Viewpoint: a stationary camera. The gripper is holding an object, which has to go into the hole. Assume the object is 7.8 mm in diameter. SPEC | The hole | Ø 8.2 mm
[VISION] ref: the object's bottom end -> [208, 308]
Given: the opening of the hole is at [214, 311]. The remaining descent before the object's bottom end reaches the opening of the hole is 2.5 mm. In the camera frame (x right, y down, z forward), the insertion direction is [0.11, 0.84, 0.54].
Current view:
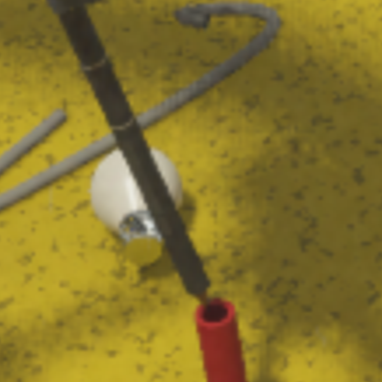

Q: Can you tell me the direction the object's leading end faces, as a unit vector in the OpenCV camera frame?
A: [0.27, 0.77, 0.58]
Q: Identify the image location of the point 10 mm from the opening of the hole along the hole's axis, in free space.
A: [209, 286]
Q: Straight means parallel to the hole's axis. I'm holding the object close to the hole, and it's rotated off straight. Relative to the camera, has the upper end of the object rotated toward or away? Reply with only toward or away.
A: toward
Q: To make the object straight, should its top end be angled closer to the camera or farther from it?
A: It should be angled farther from the camera.
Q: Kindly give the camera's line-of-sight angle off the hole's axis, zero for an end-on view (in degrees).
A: 48.9°
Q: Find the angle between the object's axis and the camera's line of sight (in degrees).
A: 47.5°
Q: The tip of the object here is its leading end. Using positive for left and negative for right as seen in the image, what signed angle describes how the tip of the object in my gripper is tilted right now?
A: -10.4°
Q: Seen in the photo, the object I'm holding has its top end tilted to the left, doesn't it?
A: Yes
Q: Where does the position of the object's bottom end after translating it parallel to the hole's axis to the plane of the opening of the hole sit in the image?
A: [209, 315]
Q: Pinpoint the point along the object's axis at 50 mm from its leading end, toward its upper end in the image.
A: [154, 190]
